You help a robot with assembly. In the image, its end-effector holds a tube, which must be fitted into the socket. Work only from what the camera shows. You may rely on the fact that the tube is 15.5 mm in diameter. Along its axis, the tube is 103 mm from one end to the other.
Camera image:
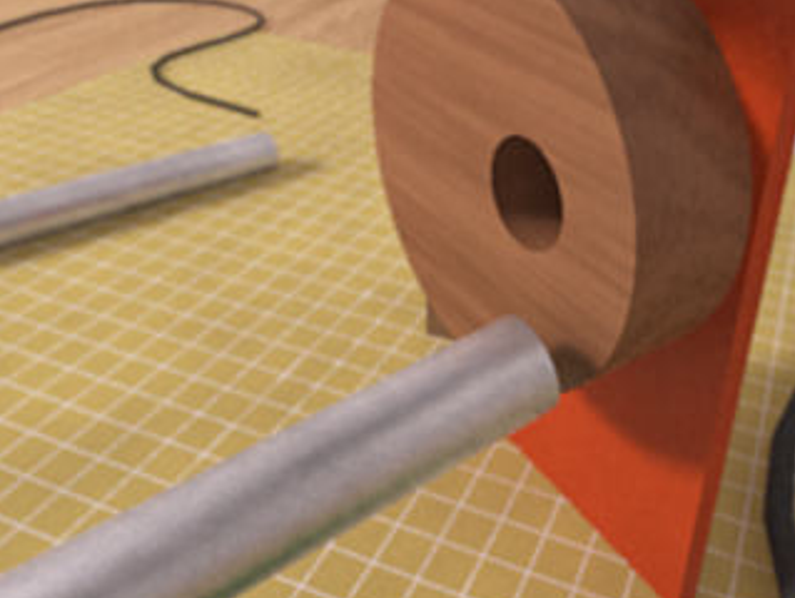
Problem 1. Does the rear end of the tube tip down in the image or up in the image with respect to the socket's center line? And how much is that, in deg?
5 deg down

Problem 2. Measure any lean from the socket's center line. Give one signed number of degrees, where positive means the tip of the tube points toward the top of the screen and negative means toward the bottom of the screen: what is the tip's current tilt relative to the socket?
5

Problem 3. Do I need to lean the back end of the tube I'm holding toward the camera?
Yes.

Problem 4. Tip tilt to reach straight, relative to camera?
7° away from the camera.

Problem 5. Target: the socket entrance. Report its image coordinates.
[525, 194]

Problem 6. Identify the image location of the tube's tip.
[529, 361]

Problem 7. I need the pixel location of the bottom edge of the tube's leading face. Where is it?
[550, 409]

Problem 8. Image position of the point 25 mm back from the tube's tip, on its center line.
[378, 445]

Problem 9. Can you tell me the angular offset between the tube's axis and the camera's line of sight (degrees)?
68

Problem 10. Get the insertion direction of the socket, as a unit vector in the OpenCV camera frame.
[0.78, -0.22, 0.59]

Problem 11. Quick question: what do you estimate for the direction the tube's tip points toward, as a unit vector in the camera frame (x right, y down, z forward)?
[0.80, -0.34, 0.49]

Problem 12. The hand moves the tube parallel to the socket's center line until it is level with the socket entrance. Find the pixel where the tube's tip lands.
[564, 346]
